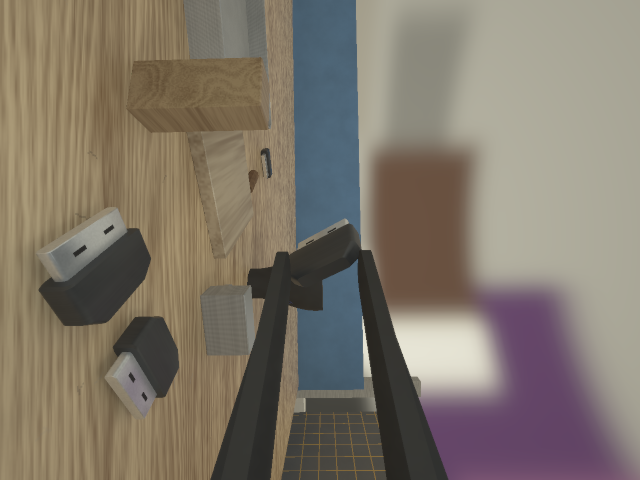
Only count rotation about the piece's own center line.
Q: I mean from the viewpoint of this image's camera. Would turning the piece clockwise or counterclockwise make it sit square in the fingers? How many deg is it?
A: Clockwise, 32 degrees
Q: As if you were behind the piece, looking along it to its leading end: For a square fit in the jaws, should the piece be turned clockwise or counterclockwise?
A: Clockwise
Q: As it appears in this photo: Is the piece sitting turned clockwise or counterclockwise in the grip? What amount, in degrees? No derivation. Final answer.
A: Counterclockwise, 32 degrees
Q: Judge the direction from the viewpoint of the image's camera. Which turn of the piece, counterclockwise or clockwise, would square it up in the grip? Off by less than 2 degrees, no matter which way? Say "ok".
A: Clockwise
